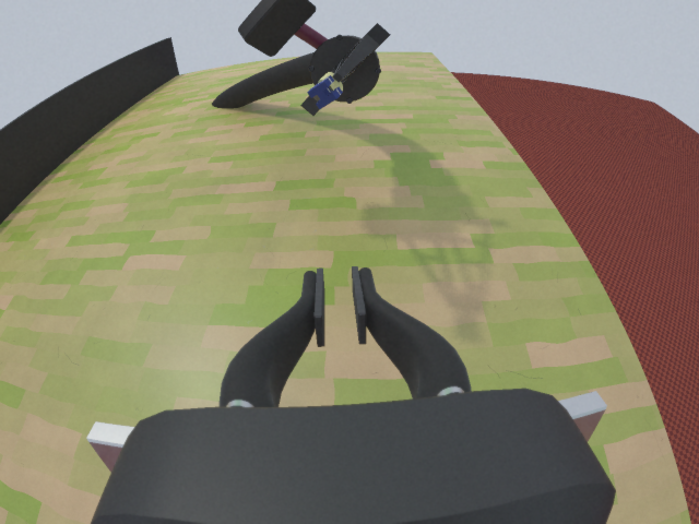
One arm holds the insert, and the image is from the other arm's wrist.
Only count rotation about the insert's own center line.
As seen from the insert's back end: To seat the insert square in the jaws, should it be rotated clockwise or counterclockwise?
clockwise
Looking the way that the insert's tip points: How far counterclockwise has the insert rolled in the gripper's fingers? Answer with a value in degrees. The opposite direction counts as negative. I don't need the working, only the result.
15
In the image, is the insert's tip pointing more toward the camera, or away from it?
toward
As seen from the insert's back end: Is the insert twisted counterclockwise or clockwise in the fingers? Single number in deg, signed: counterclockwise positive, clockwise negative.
15
